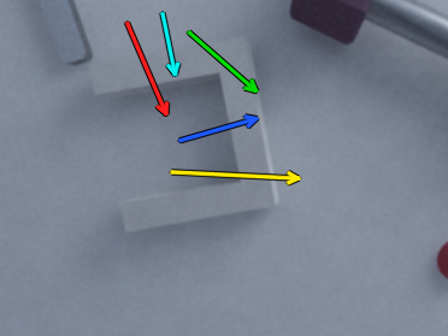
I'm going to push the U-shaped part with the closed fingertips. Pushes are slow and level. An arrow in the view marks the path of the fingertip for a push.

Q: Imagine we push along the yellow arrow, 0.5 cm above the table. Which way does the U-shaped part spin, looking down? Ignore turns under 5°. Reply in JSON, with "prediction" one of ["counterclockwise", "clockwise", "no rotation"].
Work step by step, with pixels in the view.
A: The push goes from [171, 172] to [298, 178].
In the view, it goes mostly right.
The center of mass is at [204, 133].
The push's line passes below the center of mass.
Pushing right, below the center of mass, turns it counterclockwise.
Answer: {"prediction": "counterclockwise"}
